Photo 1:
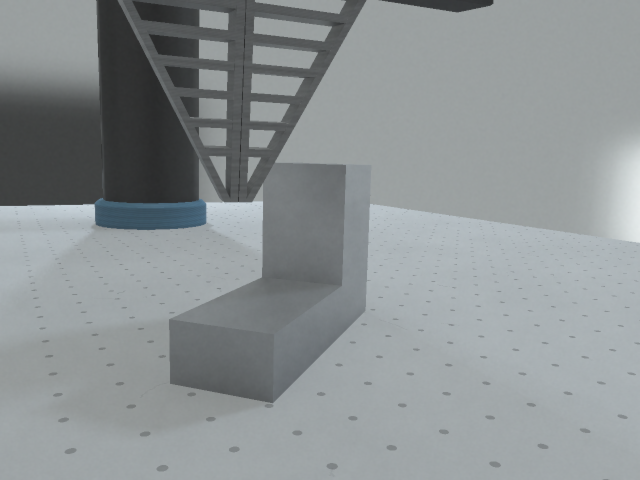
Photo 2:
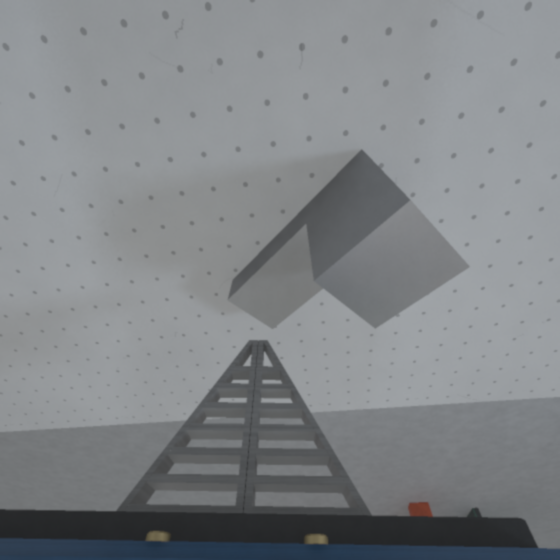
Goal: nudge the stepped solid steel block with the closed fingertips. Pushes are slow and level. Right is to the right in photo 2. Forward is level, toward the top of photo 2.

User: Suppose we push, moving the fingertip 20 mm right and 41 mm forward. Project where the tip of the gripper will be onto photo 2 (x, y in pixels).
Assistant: (316, 254)

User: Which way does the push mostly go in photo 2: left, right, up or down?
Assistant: up

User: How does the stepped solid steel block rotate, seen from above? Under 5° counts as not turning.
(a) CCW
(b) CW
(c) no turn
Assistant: b
